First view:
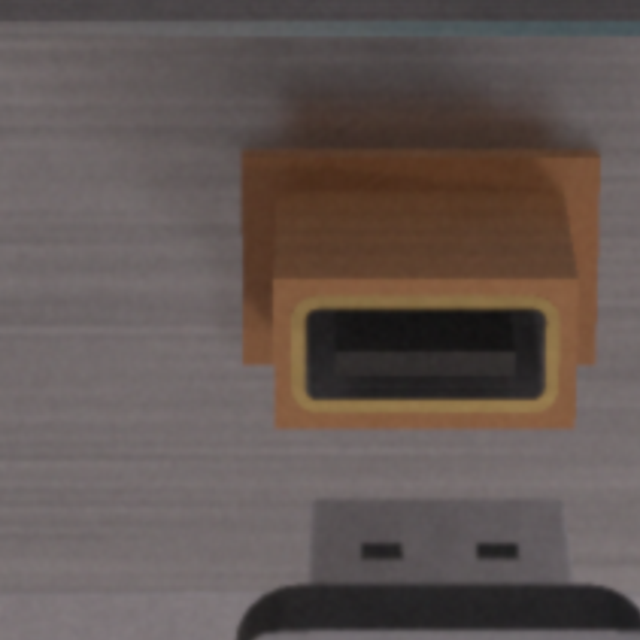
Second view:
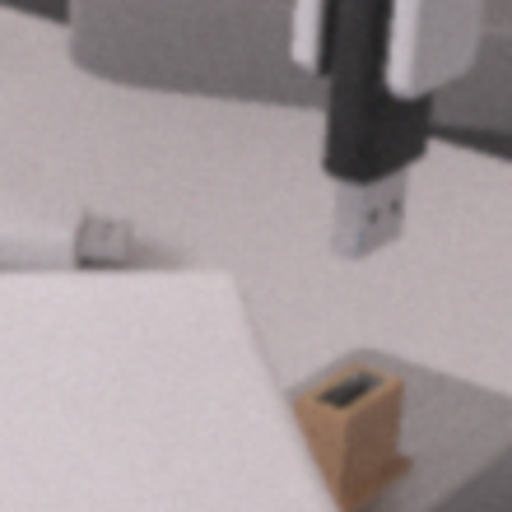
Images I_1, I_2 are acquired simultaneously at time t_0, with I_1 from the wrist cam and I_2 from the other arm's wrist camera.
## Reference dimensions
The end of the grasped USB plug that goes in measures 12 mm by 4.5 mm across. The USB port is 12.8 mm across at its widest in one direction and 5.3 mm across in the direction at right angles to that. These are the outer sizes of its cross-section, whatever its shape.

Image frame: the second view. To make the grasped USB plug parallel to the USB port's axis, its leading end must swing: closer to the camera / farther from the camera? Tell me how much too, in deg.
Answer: 0°
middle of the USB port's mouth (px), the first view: (425, 354)
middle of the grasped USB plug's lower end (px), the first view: (436, 540)
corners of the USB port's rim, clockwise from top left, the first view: (304, 308), (547, 308), (545, 400), (304, 400)
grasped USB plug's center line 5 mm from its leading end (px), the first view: (438, 589)
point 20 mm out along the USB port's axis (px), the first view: (434, 519)
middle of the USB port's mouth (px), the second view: (350, 389)
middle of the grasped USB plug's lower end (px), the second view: (365, 245)
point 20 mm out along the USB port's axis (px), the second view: (364, 260)
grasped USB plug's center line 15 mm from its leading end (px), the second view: (376, 143)
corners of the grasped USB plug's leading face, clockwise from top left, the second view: (328, 254), (374, 228), (402, 237), (357, 263)
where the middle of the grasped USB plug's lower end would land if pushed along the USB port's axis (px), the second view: (350, 389)
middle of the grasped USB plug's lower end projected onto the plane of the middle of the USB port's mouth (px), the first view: (425, 354)
